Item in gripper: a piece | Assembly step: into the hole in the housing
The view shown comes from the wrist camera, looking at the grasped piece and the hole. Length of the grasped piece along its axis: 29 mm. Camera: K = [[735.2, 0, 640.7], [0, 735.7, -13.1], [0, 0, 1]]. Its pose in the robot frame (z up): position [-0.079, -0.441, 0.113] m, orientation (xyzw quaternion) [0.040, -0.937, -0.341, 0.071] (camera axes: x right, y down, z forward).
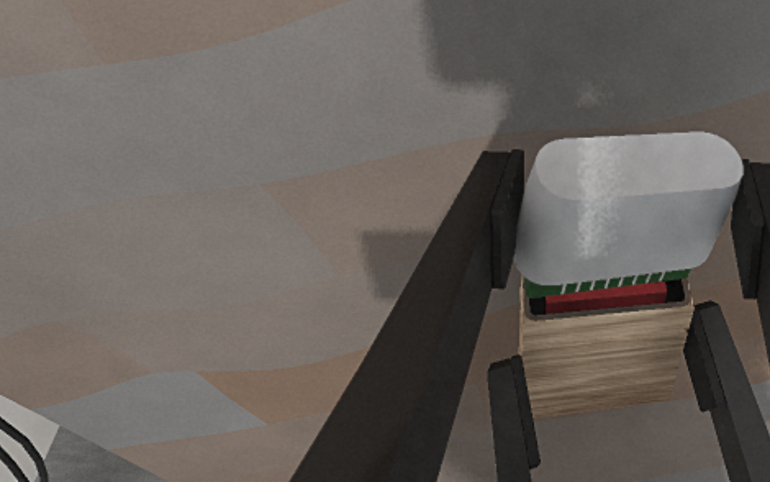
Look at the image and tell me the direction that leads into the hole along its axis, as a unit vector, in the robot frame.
[-0.01, 1.00, 0.08]
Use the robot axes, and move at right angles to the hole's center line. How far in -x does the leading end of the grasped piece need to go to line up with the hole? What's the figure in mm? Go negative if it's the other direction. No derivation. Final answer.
2
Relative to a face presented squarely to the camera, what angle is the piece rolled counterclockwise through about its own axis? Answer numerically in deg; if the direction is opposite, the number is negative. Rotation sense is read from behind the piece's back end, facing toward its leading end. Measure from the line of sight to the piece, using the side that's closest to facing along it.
31
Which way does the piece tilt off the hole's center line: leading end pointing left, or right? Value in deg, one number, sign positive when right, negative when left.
-7
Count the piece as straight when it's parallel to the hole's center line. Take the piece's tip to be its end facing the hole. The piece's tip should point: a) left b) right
b
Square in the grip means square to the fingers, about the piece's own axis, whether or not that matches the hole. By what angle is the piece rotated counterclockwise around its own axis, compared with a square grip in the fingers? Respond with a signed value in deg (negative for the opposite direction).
18
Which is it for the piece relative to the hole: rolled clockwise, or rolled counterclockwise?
counterclockwise
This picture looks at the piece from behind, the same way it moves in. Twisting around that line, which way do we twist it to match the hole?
Clockwise.
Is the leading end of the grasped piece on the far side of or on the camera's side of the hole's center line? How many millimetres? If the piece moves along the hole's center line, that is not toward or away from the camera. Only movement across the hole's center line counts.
camera's side, 6 mm
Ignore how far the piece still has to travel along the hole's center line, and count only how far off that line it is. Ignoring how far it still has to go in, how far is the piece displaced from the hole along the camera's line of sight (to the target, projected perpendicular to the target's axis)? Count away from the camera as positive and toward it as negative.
-6 mm
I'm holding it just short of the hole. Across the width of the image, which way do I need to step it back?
To the right.
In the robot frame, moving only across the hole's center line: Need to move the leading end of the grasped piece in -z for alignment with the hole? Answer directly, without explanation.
yes
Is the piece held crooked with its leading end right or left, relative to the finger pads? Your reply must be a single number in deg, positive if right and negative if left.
-11
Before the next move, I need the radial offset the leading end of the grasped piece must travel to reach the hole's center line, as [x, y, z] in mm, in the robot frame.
[-1.9, 0.5, -5.8]
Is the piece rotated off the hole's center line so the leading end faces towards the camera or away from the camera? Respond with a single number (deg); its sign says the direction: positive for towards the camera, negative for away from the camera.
1
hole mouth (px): (607, 289)
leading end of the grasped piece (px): (606, 270)
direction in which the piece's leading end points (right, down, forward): [-0.23, 0.80, 0.55]
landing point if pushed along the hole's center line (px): (600, 317)
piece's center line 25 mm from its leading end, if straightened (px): (619, 179)
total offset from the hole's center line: 6 mm
